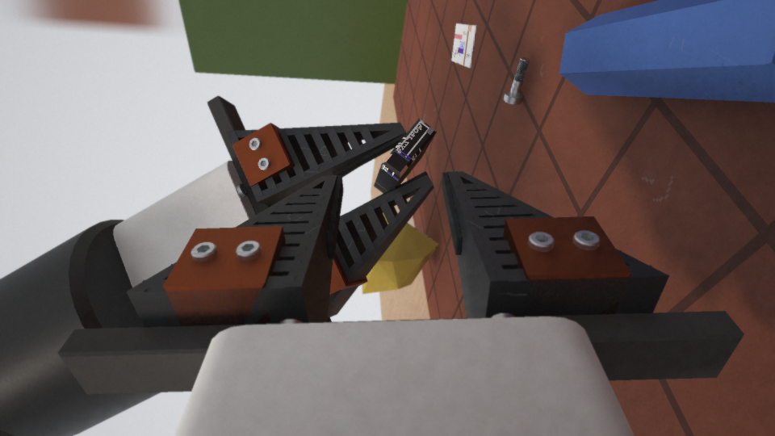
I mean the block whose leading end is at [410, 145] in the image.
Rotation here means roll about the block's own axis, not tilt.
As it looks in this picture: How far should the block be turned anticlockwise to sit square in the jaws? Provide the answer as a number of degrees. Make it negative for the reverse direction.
-27

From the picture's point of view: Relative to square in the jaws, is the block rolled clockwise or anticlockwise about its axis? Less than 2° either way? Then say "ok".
anticlockwise
